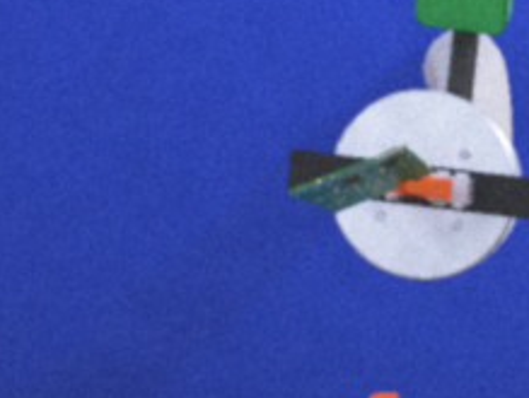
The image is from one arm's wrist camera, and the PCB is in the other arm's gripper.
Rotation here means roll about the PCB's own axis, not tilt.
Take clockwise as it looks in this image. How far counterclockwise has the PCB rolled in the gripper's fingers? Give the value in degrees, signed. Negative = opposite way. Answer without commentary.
29
